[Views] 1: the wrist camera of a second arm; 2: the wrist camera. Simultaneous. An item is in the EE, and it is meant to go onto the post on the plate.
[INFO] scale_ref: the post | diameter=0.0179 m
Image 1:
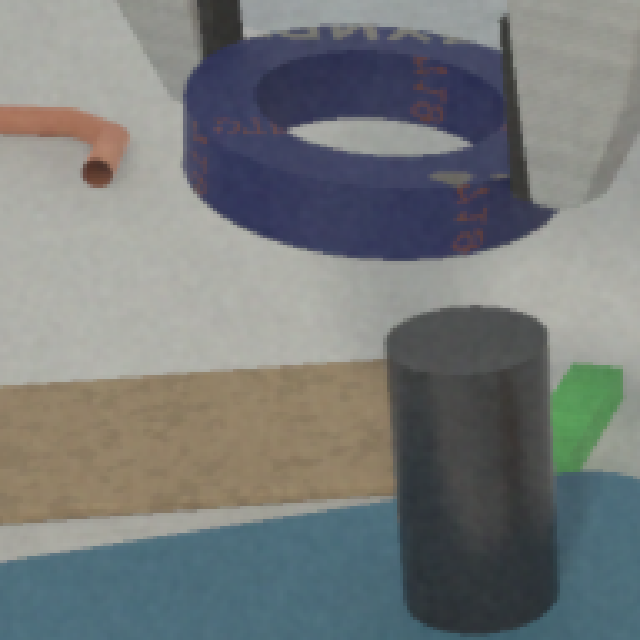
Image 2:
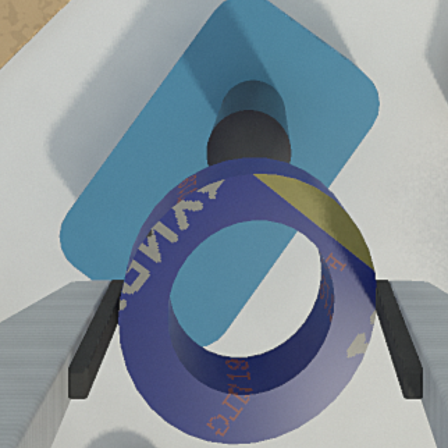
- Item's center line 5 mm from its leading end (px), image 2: (250,295)
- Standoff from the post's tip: 23.2 mm
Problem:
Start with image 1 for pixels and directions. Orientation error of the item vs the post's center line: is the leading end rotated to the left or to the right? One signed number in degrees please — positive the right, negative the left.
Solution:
-7.3
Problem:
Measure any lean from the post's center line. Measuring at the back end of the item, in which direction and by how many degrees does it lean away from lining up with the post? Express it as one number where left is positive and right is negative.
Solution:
-7.3°
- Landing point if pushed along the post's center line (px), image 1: (393,380)
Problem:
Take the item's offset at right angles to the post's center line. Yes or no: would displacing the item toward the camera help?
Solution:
No
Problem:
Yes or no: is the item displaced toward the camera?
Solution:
Yes
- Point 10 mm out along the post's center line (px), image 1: (461,253)
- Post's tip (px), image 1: (466,339)
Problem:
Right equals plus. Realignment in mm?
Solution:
8.1 mm
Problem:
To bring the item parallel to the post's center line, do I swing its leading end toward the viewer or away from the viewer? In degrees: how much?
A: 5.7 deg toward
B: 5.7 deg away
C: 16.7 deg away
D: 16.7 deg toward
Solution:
A
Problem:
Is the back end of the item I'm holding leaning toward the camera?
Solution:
Yes.
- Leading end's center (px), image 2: (246,277)
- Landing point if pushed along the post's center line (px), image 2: (251,211)
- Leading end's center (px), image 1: (377,171)
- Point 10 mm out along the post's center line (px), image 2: (246,170)
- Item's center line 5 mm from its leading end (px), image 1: (380,125)
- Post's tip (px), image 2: (248,152)
